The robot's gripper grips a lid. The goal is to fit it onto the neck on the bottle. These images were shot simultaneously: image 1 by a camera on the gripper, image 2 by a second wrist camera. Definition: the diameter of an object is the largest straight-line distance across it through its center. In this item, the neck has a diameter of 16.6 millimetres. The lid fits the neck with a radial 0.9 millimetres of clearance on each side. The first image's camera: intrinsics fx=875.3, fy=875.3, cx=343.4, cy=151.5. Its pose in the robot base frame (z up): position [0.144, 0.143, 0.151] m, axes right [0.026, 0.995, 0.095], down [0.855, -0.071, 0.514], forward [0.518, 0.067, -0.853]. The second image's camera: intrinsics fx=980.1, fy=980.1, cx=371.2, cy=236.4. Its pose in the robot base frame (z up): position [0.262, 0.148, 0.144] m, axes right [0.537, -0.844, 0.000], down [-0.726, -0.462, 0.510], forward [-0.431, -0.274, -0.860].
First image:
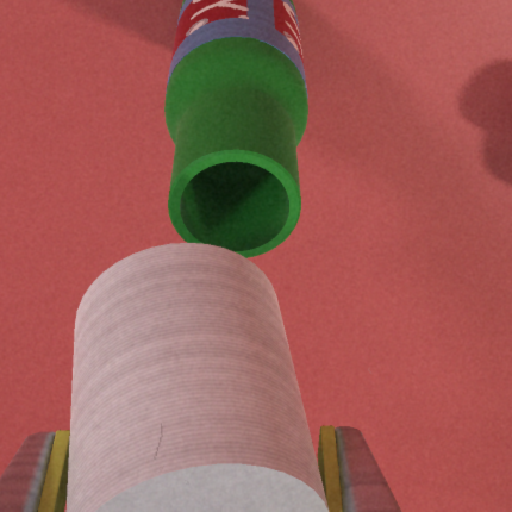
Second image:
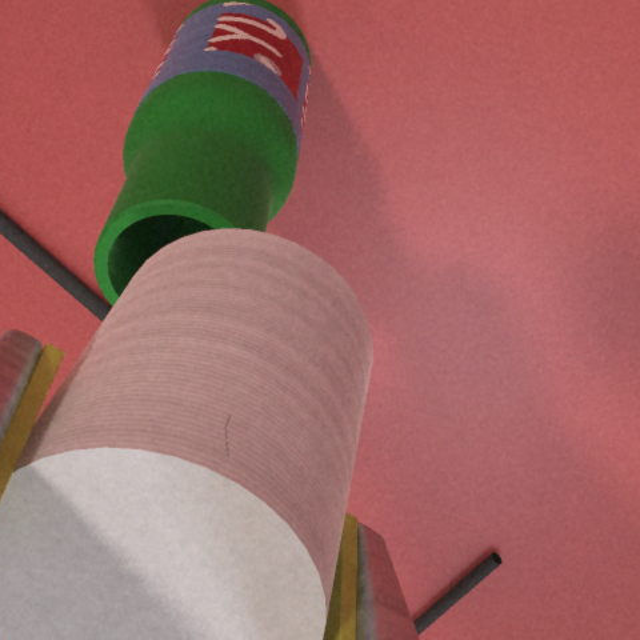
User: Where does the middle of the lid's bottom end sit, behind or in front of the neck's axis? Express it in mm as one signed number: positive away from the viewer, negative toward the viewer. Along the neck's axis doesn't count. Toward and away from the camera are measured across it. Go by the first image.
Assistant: +6.8

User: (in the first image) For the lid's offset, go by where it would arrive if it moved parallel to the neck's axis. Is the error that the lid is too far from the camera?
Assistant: Yes
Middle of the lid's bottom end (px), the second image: (245,343)
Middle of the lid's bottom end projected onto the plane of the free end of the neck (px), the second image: (260,262)
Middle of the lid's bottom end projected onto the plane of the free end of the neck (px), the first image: (186,249)
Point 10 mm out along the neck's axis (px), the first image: (234,257)
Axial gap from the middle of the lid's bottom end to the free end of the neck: 13.6 mm
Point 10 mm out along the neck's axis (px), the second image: (156,330)

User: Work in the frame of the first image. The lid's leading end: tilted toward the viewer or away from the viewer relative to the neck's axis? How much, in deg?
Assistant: 0 degrees

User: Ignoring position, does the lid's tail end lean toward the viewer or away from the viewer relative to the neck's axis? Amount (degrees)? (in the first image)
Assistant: 0 degrees

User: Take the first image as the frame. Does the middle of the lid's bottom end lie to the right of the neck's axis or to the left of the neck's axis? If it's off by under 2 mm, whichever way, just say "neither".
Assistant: Left

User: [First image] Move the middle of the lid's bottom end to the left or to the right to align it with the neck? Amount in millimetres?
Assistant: Right, 5.8 mm
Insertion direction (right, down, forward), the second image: [0.00, -0.51, 0.86]

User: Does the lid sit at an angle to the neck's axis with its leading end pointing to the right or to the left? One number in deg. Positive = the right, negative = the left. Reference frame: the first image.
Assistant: -7

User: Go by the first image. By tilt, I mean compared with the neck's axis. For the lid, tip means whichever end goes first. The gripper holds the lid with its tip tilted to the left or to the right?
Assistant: The tip is tilted to the left.
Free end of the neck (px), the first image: (235,208)
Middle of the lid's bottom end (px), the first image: (179,321)
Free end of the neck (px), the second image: (175,272)
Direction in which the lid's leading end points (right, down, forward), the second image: [0.10, -0.43, 0.90]
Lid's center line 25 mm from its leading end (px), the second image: (165,542)

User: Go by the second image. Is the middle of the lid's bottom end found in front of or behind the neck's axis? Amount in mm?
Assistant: In front, 3.7 mm

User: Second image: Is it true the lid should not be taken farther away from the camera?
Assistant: No
